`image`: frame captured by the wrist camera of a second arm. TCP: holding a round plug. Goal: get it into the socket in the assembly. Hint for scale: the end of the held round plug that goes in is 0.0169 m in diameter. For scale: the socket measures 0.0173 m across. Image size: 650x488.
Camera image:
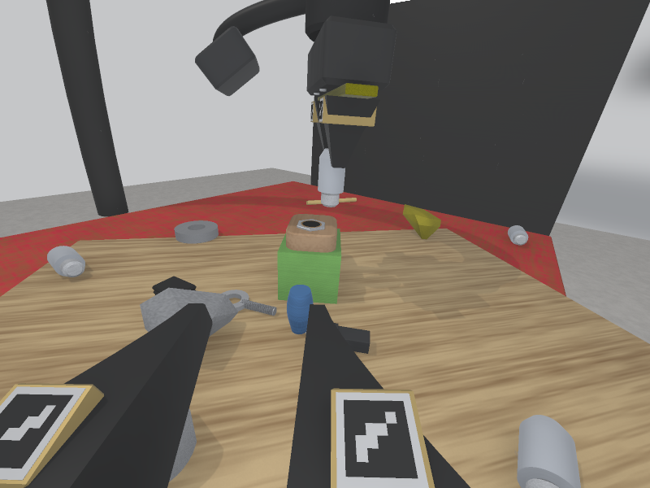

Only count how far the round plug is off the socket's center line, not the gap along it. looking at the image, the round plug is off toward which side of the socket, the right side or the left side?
the right side

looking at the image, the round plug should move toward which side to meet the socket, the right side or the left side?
the left side

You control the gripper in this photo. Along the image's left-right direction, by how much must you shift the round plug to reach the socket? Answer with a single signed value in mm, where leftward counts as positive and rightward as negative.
+16 mm
